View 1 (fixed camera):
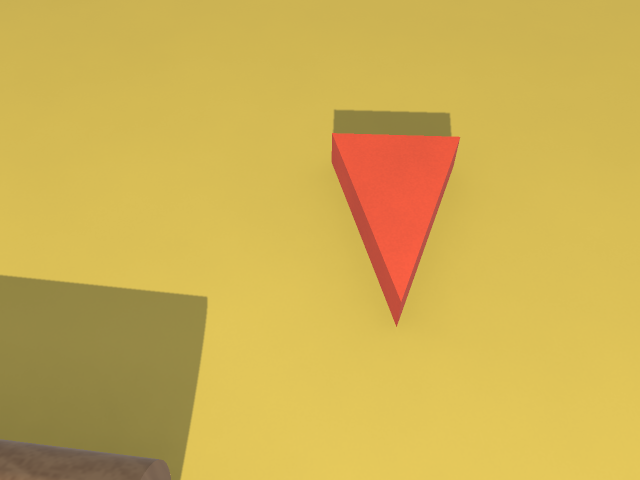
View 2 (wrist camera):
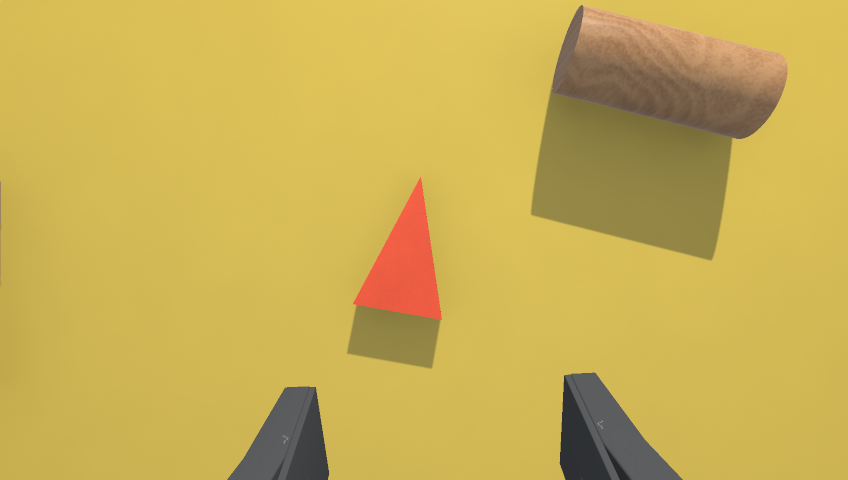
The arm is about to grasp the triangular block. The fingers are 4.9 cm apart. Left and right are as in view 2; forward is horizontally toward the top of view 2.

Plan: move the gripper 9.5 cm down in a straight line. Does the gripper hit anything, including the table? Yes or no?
No
